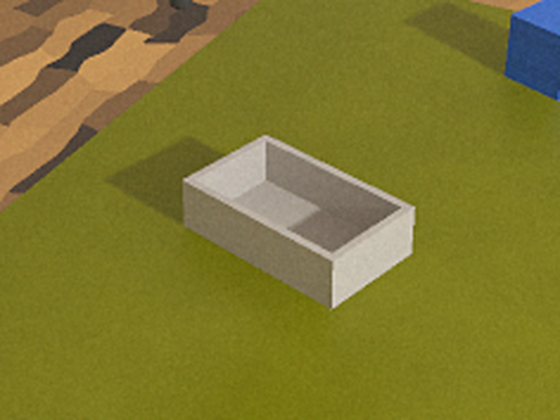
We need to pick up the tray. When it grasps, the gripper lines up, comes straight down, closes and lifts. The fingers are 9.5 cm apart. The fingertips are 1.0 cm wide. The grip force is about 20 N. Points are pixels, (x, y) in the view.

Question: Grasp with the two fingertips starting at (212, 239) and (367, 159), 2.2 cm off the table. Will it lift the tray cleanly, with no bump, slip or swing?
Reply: No.
